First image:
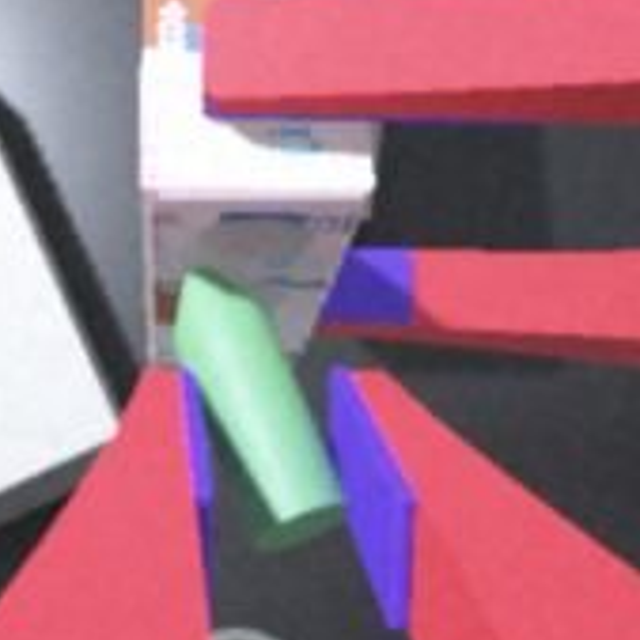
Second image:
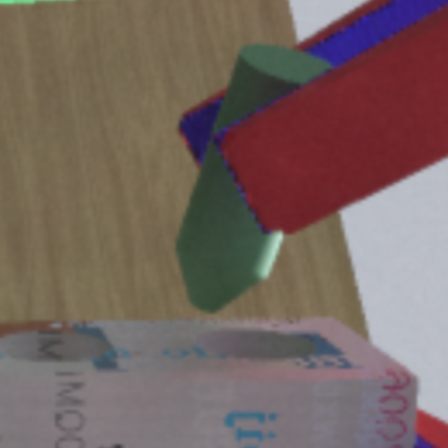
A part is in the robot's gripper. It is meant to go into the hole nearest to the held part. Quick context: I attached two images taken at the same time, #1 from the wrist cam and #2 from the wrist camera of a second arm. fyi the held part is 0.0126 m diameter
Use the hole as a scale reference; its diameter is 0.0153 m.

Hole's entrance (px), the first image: (255, 238)
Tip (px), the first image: (199, 277)
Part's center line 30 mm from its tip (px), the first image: (286, 487)
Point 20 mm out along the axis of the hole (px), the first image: (258, 393)
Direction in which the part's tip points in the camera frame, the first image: [-0.31, -0.80, 0.51]
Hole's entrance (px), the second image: (254, 343)
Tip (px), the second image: (204, 303)
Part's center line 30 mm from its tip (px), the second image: (277, 102)
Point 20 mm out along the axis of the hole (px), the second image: (260, 191)
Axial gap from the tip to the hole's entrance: 3.7 mm
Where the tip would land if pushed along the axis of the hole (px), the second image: (203, 330)
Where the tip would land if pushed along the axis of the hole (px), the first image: (199, 249)
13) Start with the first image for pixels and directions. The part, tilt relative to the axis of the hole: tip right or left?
Left
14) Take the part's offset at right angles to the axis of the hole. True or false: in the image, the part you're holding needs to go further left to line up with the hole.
False
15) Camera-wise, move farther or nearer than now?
Nearer
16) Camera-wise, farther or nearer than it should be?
Farther
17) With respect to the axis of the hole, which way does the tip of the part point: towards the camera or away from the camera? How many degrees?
Away, 10°
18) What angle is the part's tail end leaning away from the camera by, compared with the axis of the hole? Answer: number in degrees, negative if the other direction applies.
-10
